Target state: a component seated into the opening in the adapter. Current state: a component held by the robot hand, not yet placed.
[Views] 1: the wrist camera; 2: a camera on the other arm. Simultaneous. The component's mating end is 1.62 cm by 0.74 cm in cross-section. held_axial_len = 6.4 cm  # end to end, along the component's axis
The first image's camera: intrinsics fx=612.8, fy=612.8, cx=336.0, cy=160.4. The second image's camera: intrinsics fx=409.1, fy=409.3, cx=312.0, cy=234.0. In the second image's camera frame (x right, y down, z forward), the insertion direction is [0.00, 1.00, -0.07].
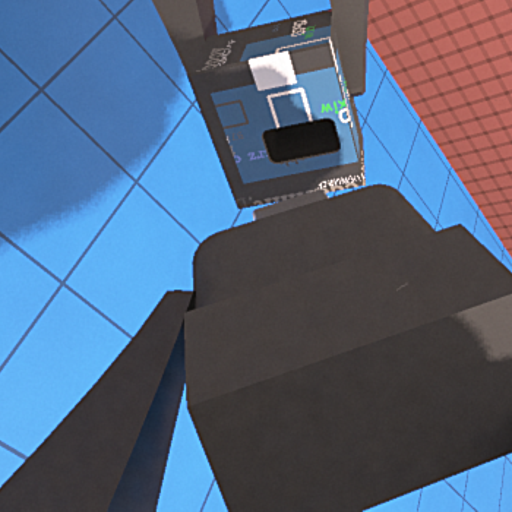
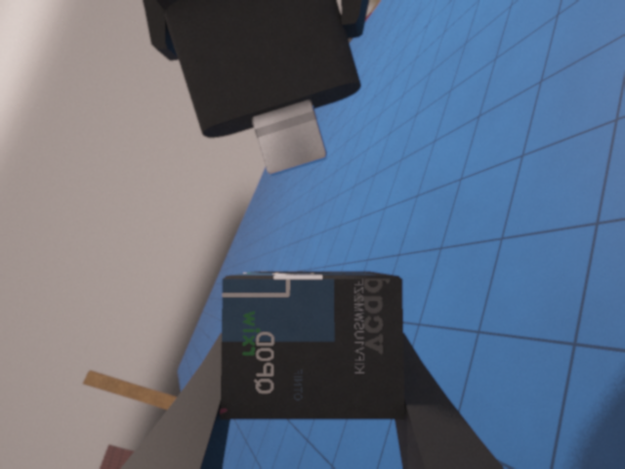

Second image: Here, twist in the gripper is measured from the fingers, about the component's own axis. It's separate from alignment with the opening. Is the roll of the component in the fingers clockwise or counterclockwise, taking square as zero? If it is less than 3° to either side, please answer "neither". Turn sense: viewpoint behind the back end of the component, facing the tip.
counterclockwise
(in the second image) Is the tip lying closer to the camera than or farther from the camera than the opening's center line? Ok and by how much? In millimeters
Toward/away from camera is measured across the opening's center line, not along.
farther, 2 mm
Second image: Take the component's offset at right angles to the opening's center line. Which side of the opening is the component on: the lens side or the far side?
the far side
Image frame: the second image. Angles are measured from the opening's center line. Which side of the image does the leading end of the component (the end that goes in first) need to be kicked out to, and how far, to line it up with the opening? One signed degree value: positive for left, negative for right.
17°
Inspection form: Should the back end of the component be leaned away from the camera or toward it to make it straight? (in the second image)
The back end should be leaned 7° away from the camera.
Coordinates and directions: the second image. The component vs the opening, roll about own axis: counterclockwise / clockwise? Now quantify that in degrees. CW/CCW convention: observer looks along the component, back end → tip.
clockwise, 2°
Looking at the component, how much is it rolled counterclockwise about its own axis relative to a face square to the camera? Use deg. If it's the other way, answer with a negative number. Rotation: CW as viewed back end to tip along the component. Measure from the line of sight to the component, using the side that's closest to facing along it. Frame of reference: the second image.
-1
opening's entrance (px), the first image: (301, 141)
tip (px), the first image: (291, 213)
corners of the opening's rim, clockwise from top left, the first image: (260, 132), (332, 117), (341, 150), (271, 164)
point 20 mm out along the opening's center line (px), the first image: (295, 184)
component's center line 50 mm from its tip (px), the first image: (353, 354)
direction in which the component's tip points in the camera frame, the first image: [-0.24, -0.32, 0.92]
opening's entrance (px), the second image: (294, 272)
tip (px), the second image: (298, 166)
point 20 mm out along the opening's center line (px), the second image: (294, 194)
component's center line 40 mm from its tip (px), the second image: (253, 17)
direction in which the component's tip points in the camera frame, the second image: [0.29, 0.95, 0.06]
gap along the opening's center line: 28 mm
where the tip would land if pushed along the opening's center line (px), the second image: (298, 272)
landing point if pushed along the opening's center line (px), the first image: (300, 150)
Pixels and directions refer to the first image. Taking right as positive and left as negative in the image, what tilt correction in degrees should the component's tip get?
13°
